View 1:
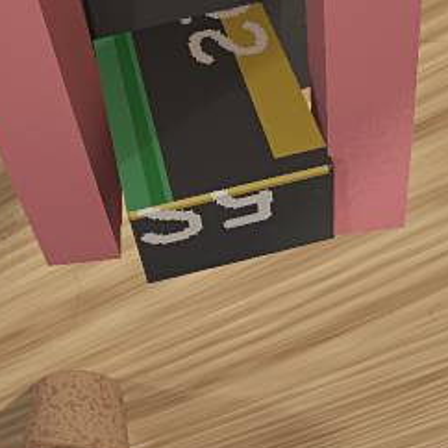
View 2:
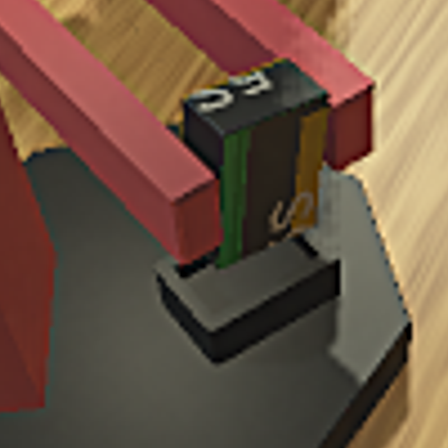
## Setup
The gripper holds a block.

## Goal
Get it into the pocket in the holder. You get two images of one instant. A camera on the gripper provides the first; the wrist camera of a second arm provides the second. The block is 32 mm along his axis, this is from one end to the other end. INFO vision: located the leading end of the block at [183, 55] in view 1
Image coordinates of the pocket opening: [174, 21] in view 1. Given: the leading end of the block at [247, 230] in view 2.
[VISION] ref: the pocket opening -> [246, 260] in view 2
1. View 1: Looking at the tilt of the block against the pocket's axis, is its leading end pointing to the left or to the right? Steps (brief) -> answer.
Leading end at [183, 55]
30 mm back along its center line: [233, 215]
If it were straight, that would be at [189, 221]
The difference has a component of 43.8 px to the right
At about 8.83 px/mm, that's 43.8 / 8.83 = 5.0 mm
Its back end leans asin(5.0 / 30) = 10° that way, so its leading end points to the left
Answer: left
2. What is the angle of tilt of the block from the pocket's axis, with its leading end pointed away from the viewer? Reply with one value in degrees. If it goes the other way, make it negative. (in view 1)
1
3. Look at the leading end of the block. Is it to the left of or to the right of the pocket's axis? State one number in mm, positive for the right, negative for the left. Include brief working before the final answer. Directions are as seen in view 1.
Leading end at [183, 55], pocket at [174, 21]
Gap along the axis ≈ 8.2 mm
Pushed straight in, it lands at [181, 20]
Its miss has a component of 7.5 px to the right
Scale that way ≈ 6.93 px/mm
Offset = 7.5 / 6.93 = 1.1 mm
Answer: 1.1
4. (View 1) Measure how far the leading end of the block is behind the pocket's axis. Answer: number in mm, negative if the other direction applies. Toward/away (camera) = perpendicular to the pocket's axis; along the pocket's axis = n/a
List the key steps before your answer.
View 1: leading end at [183, 55], pocket at [174, 21]
View 2: leading end at [247, 230], pocket at [246, 260]
Let g be the gap along the axis, d the offset away from view 1's camera, and s the offset to the right in view 1
s ≈ 1.1 mm
In view 1 it looks 4.8 mm out along the axis: 0.59 g + 0.81 d - 0.01 s = 4.8
In view 2 it looks 5.8 mm out along the axis: 0.65 g - 0.69 d + 0.3 s = 5.8
Solving: g = 8.3 mm, d = -0.1 mm
Answer: -0.1
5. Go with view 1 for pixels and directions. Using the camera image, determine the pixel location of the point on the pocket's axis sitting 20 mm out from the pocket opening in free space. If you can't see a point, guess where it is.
[177, 114]
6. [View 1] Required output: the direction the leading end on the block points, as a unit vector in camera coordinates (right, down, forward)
[-0.21, -0.74, 0.64]
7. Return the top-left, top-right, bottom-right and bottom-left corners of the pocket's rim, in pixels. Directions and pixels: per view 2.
[172, 267], [277, 209], [320, 253], [213, 315]
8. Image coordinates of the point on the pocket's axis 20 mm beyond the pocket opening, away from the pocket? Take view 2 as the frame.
[237, 190]
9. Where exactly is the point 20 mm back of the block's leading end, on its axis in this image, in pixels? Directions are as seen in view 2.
[252, 148]
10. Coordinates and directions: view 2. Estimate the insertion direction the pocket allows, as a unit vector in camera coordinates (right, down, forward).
[0.07, 0.59, 0.80]
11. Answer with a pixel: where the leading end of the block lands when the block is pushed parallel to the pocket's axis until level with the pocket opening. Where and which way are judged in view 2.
[250, 258]
